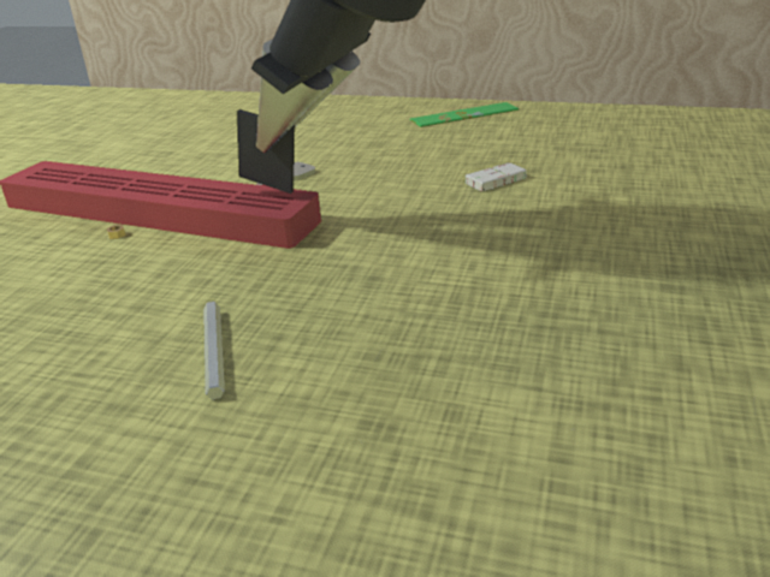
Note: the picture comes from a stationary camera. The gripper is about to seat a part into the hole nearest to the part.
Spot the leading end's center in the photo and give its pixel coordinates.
(266, 184)
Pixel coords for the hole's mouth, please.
(267, 196)
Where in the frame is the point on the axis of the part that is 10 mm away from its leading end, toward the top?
(265, 169)
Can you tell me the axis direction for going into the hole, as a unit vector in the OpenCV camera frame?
[0.05, 0.86, 0.51]
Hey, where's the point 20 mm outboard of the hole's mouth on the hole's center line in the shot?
(263, 164)
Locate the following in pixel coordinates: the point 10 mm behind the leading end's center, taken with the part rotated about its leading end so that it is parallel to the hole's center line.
(263, 168)
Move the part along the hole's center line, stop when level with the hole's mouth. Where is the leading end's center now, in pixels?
(267, 196)
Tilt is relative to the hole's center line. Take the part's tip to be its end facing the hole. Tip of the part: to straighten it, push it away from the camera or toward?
Toward
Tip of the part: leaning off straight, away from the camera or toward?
Away
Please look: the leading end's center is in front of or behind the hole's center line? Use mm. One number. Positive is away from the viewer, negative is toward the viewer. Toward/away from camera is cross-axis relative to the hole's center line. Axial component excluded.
0.0
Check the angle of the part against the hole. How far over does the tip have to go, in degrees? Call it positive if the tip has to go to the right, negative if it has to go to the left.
+6.6°
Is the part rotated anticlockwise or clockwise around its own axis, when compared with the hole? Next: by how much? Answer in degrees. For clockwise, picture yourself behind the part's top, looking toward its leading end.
2.2° clockwise
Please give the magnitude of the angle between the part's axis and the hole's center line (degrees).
11.0
